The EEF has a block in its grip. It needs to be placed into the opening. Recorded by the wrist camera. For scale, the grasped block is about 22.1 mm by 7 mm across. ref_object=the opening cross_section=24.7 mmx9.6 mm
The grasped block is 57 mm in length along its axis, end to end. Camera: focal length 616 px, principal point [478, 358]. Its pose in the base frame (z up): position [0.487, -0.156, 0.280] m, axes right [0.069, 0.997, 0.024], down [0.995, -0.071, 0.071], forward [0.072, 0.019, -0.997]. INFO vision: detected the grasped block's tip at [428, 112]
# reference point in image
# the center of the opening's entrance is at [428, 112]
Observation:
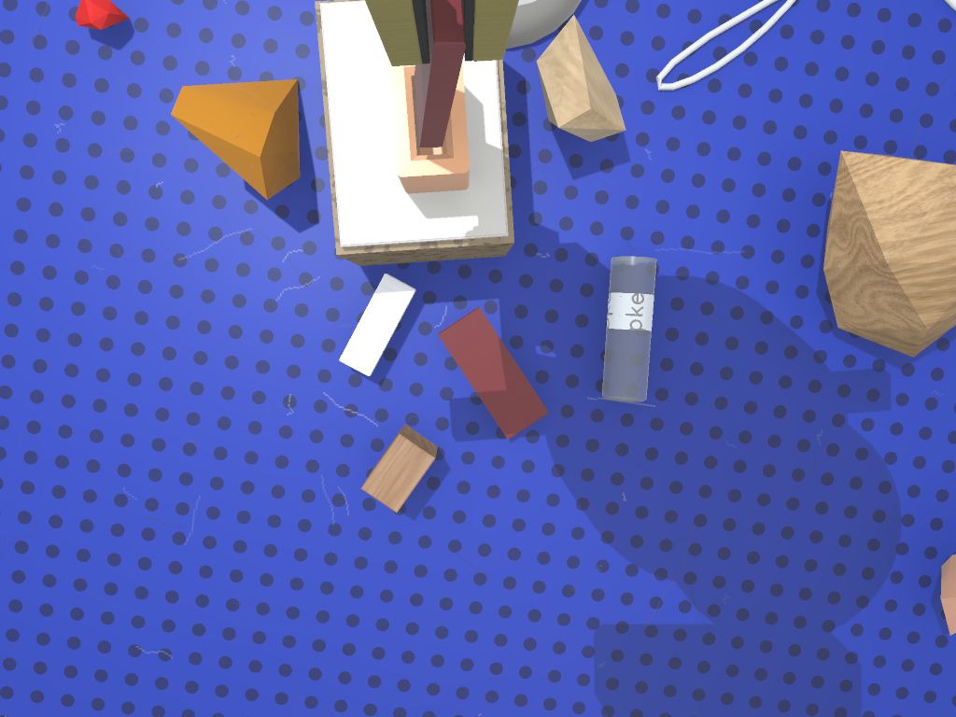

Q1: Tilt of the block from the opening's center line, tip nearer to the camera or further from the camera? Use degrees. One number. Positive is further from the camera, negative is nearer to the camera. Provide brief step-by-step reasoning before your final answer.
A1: Tip at [428, 112]
50 mm back along its center line: [443, 13]
If it were straight, that would be at [415, 39]
The difference has a component of 22.8 px further from the camera
At about 4.6 px/mm, that's 22.8 / 4.6 = 5.0 mm
Its back end leans asin(5.0 / 50) = 6° that way, so its tip points nearer to the camera
So: -6
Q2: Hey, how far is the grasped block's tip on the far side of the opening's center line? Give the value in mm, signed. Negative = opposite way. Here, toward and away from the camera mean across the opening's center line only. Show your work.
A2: Tip at [428, 112], opening at [428, 112]
Gap along the axis ≈ 3.8 mm
Pushed straight in, it lands at [428, 116]
Its miss has a component of 3.6 px nearer to the camera
Scale that way ≈ 3.29 px/mm
Offset = 3.6 / 3.29 = 1.1 mm
So: -1.1
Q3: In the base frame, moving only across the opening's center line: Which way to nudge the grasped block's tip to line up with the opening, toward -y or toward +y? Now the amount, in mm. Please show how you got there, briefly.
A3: Move to the right ≈ 0.2 mm, along [-0.10, 1.00, 0.00]
Move further from the camera ≈ 1.1 mm, along [-1.00, -0.10, 0.00]
y: 0.2 × 1.0 + 1.1 × -0.1 = 0.1 mm
So: 0.1 mm +y
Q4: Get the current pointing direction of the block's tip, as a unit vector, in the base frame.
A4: [0.11, -0.13, -0.98]
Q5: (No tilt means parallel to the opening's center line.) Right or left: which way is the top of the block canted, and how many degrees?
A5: Right, 8 degrees
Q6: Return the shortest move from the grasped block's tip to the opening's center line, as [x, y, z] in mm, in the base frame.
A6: [-1.1, 0.1, 0.0]
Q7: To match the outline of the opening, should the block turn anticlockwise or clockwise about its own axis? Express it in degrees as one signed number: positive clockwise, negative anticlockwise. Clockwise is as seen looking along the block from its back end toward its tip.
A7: 0
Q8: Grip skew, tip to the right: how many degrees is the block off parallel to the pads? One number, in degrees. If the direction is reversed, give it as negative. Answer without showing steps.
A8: -8
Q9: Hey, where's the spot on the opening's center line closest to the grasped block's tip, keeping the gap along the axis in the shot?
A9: [428, 108]
